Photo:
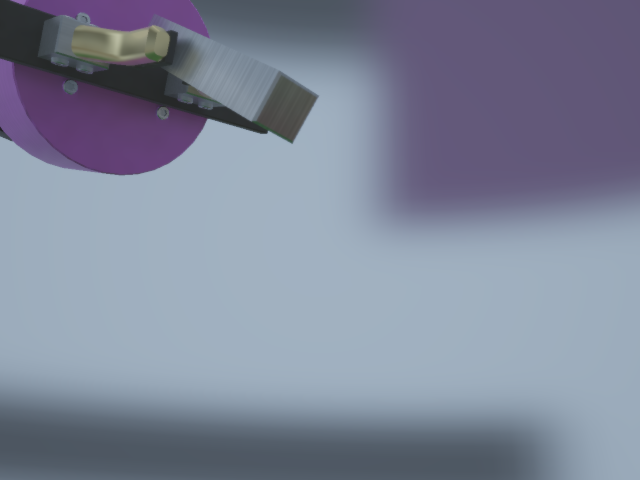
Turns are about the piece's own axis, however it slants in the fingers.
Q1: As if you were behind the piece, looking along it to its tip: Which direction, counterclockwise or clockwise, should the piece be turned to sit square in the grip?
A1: Clockwise
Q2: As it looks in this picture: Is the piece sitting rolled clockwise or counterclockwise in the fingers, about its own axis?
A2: Clockwise
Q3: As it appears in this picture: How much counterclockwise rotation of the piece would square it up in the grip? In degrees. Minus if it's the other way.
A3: 11
